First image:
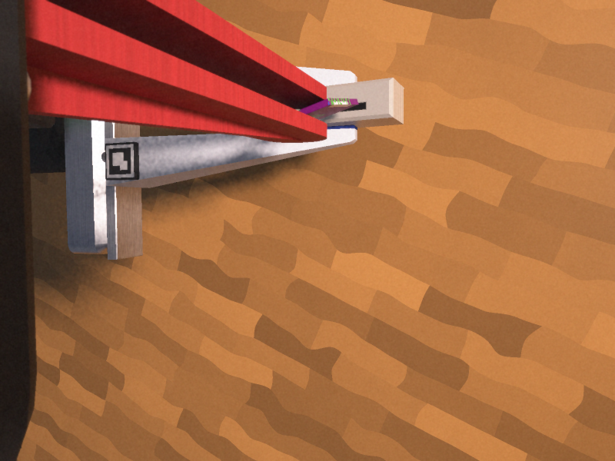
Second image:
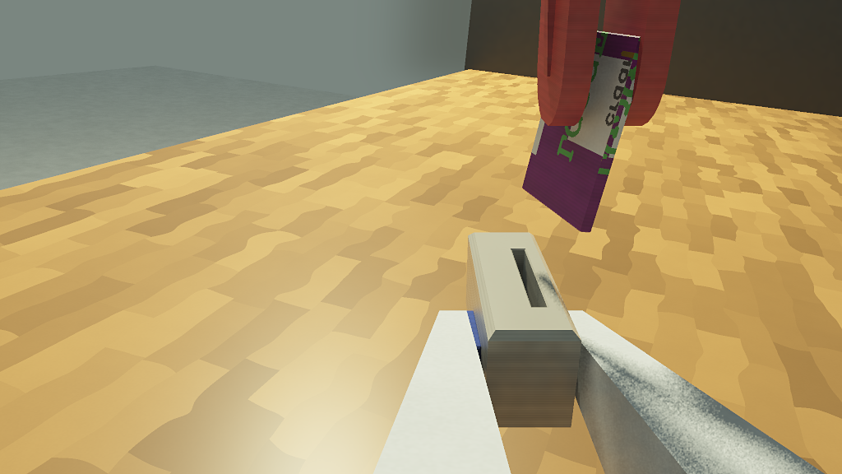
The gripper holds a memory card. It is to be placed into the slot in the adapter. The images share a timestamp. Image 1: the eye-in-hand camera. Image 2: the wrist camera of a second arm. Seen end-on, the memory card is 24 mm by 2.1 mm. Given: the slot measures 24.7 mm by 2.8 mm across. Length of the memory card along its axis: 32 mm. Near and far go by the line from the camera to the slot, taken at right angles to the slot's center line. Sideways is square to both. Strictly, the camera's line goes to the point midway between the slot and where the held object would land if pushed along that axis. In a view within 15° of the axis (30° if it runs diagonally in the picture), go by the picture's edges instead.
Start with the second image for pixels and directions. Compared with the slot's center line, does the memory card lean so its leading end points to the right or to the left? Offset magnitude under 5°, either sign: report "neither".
left

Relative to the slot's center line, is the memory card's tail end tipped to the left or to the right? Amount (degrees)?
right, 10°

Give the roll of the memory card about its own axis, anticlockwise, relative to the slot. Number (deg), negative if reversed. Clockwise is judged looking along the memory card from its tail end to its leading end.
15

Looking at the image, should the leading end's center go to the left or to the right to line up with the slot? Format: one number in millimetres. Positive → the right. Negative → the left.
-4

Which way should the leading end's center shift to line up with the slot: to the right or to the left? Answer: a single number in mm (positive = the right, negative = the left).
-4

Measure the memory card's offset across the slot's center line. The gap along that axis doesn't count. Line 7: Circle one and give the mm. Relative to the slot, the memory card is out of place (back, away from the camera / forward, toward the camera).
Back, away from the camera, 3 mm

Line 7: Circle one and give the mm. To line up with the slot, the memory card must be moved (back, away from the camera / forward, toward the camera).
Forward, toward the camera, 3 mm

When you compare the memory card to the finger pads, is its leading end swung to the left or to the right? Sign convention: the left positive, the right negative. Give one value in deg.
11

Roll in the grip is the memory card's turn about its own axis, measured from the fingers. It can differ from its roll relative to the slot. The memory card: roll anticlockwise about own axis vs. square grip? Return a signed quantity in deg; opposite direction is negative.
15

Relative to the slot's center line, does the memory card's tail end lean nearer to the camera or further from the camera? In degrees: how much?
further, 5°

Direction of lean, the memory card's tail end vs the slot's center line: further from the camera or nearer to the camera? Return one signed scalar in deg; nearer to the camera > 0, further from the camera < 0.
-5

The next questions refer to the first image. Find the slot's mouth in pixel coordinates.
[336, 108]

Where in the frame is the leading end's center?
[328, 113]

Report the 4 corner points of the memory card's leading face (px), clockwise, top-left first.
[299, 121], [357, 98], [358, 104], [301, 126]

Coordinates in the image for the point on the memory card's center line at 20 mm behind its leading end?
[309, 114]

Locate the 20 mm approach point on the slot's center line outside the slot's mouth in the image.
[316, 98]

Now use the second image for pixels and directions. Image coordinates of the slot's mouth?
[527, 274]

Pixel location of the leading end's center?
[552, 208]

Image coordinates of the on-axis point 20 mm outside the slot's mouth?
[535, 175]

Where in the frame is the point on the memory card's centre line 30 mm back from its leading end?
[600, 44]

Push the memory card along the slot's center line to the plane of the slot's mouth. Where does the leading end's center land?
[547, 270]

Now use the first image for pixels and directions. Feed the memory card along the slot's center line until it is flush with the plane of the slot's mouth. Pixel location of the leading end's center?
[340, 118]
